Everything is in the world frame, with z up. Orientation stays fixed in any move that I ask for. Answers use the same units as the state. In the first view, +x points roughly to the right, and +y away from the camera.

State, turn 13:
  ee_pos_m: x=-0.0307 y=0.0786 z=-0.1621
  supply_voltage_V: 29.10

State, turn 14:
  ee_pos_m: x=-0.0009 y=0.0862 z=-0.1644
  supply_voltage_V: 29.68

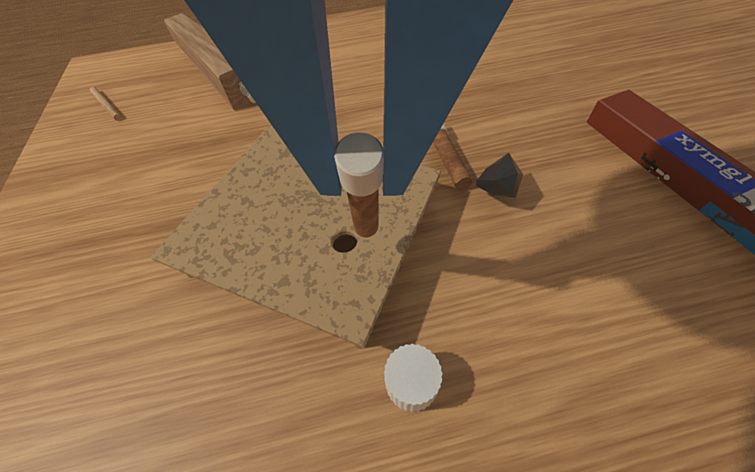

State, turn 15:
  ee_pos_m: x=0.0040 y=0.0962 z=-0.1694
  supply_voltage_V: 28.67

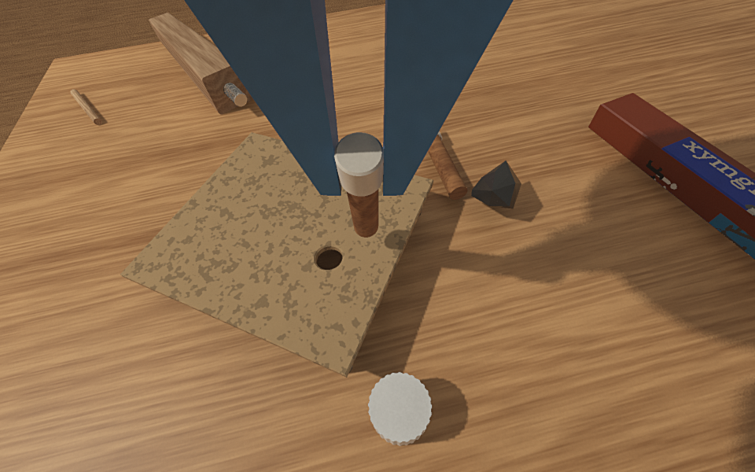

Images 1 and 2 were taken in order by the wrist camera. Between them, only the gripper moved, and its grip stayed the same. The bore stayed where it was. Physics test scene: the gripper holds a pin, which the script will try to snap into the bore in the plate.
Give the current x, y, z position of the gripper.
x=0.0040 y=0.0962 z=-0.1694
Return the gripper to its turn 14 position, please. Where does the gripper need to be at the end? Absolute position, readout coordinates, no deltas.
x=-0.0009 y=0.0862 z=-0.1644
